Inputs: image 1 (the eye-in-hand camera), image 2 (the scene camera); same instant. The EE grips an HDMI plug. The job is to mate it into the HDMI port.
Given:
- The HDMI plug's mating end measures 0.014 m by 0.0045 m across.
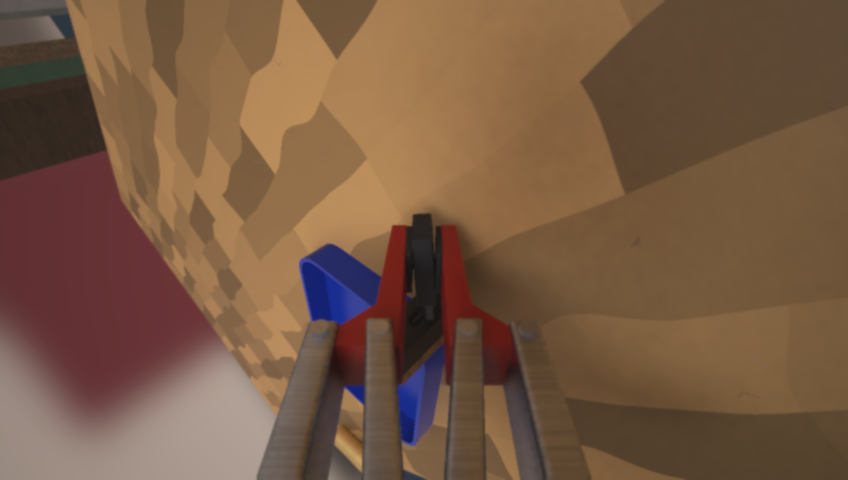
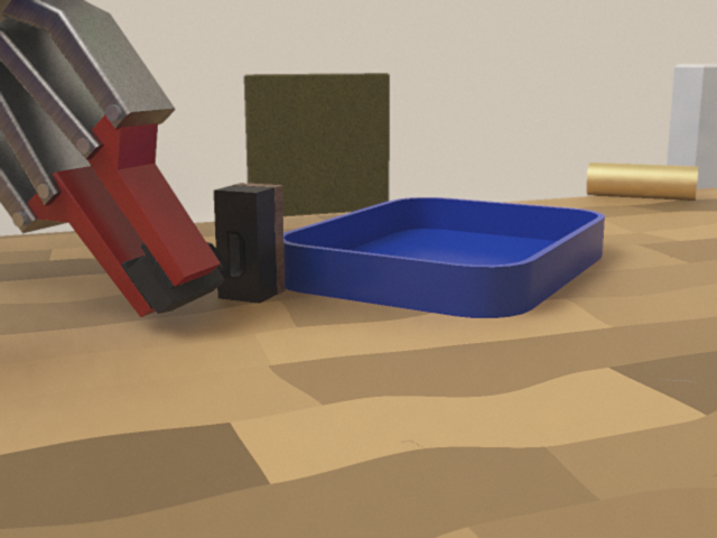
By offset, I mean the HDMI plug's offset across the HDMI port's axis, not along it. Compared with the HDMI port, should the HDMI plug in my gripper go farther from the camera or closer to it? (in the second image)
It should go closer to the camera.

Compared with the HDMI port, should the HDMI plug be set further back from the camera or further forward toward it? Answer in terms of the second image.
Further forward

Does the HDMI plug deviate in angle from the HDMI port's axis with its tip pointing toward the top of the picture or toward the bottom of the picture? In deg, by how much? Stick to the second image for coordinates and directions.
Up, 1°

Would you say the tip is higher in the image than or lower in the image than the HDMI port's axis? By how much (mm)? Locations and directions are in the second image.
Higher, 1.4 mm

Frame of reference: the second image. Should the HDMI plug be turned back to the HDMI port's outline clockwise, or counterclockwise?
clockwise

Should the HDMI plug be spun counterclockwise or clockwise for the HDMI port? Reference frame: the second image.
Clockwise
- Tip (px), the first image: (427, 306)
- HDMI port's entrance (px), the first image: (420, 313)
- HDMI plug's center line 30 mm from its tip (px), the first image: (423, 246)
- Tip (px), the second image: (216, 258)
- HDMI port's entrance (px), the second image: (236, 255)
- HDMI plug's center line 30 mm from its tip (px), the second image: (166, 279)
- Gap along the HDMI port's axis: 6.2 mm
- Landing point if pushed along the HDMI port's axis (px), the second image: (226, 254)
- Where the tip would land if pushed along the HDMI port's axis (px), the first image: (428, 317)

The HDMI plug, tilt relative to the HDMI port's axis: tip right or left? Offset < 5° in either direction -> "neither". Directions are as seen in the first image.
neither

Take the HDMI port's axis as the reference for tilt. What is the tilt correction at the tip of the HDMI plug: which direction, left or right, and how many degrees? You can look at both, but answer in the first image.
Left, 2°
